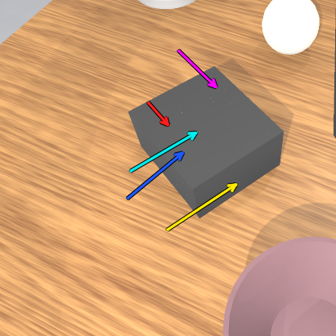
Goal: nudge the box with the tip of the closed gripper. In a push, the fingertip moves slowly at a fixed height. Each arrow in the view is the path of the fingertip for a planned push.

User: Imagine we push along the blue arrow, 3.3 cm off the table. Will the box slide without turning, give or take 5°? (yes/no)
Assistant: yes
